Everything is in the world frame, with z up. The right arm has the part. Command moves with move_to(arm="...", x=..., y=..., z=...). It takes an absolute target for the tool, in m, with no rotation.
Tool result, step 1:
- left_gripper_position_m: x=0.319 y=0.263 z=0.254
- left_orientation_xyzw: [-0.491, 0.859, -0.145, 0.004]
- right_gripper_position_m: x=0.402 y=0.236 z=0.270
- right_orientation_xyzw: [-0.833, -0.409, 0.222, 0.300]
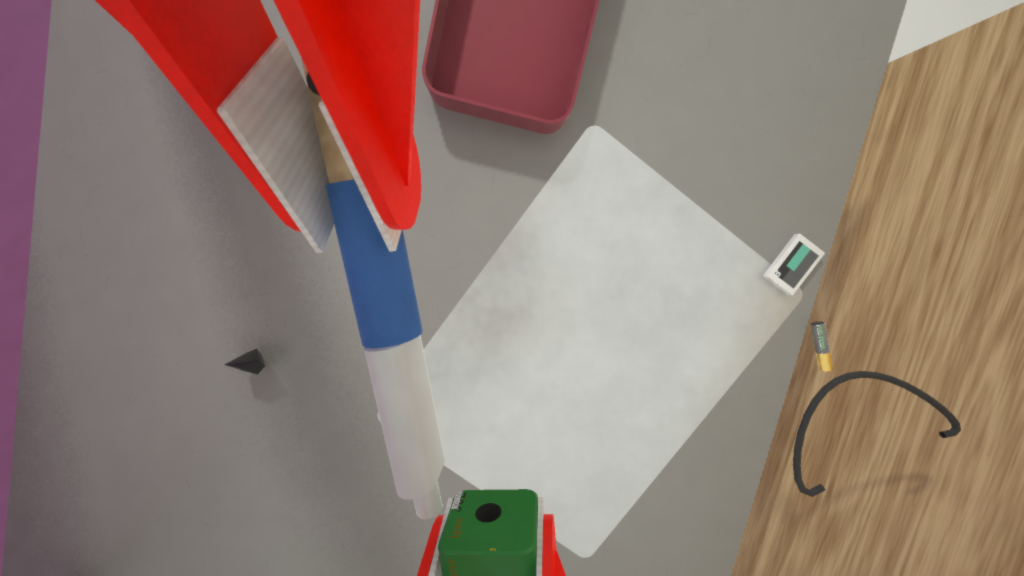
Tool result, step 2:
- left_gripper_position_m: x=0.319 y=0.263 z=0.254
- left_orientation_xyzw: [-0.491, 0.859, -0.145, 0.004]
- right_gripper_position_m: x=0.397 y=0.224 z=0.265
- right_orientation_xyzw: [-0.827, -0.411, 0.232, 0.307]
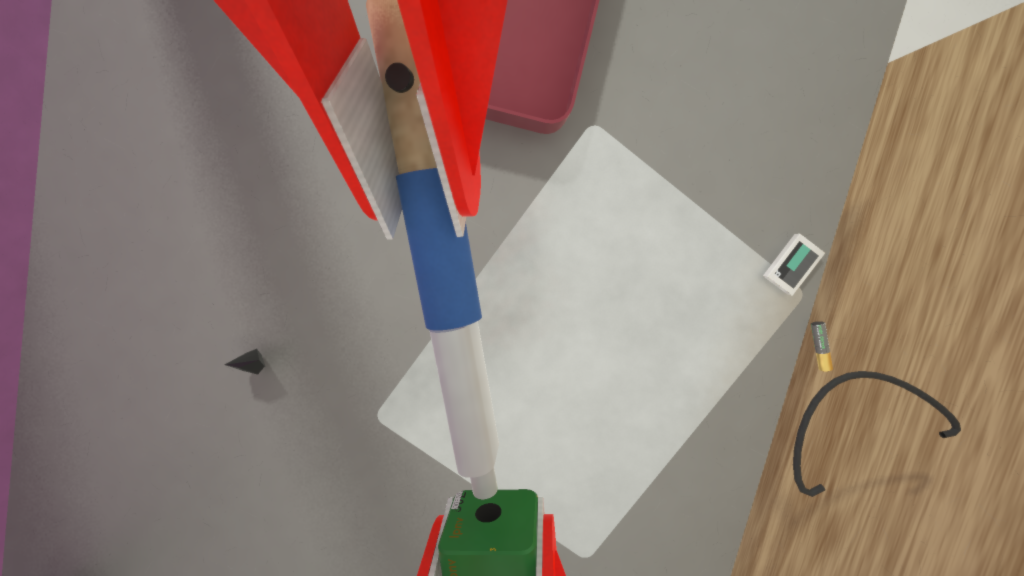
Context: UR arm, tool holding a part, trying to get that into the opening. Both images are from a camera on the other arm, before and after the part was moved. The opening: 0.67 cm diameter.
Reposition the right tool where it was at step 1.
move_to(arm="right", x=0.402, y=0.236, z=0.270)
